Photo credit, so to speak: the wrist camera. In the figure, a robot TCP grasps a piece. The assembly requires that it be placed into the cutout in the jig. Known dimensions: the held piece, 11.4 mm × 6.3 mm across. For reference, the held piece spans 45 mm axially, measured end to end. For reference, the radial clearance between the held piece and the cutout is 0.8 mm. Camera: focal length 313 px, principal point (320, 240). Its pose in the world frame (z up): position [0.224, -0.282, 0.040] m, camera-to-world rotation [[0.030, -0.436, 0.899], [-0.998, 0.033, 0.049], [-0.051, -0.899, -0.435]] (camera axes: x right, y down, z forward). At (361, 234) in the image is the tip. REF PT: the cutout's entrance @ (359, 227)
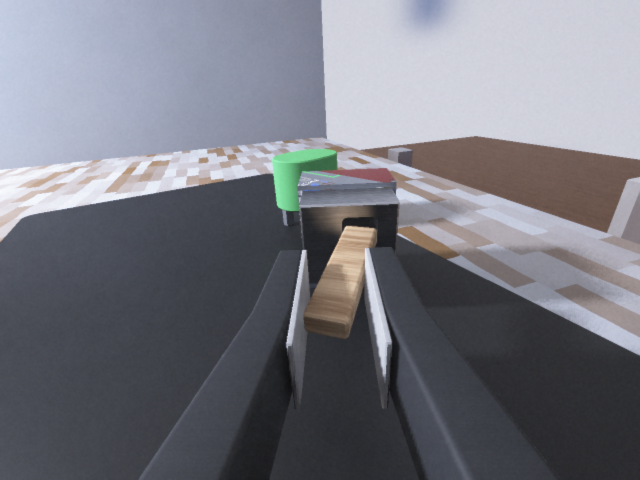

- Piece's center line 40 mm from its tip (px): (330, 312)
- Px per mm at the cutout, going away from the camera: 2.5
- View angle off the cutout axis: 24 deg
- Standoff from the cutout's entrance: 3.7 mm
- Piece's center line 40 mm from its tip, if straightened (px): (375, 303)
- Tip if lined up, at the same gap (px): (360, 231)
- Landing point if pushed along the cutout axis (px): (360, 229)
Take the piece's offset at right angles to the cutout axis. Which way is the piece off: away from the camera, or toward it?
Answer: away
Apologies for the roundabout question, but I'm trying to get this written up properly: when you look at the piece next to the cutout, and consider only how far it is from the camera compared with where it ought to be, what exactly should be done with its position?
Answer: Move it closer to the camera
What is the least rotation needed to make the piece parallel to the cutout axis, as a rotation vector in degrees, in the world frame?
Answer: [0, 6, 16]
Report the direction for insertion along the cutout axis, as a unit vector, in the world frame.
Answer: [1.00, 0.00, 0.00]
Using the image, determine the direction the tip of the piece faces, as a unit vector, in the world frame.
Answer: [0.96, -0.28, 0.10]
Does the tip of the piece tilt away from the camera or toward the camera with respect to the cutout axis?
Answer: Toward
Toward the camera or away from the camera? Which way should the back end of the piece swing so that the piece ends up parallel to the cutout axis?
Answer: Toward
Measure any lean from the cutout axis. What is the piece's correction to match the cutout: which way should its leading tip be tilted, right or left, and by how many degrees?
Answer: Left, 17 degrees
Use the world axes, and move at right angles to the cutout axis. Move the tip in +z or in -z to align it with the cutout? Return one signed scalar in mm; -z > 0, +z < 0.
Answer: -1.0
